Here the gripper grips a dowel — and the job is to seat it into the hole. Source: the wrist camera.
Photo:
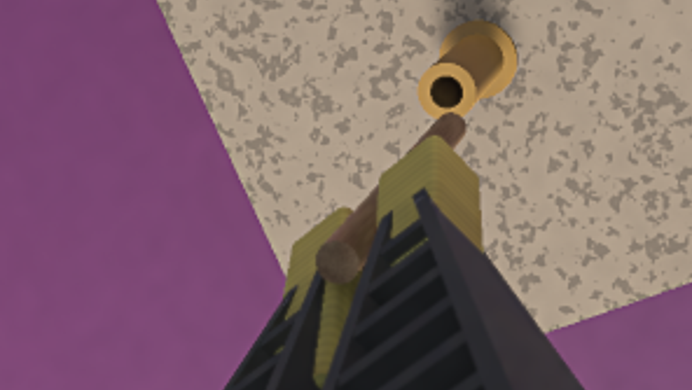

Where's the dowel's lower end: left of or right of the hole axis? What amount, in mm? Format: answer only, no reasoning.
2.3 mm right
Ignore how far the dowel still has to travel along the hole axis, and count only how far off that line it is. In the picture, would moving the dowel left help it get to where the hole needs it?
Yes
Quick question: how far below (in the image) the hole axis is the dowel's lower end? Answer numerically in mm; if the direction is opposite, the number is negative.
+2.9
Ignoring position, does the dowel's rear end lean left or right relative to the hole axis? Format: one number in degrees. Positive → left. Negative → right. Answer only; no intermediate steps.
0
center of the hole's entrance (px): [446, 92]
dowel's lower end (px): [451, 127]
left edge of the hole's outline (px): [430, 91]
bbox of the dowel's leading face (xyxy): [435, 112, 466, 143]
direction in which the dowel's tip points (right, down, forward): [0.24, -0.23, 0.94]
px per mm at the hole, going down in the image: 7.3
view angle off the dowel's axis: 16°
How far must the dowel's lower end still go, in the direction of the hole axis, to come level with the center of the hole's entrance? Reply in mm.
Can't tell exactly when looking along the axis: probably 1 to 21 mm. A side view would settle it.
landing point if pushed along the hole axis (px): [462, 113]
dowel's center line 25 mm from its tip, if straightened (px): [411, 174]
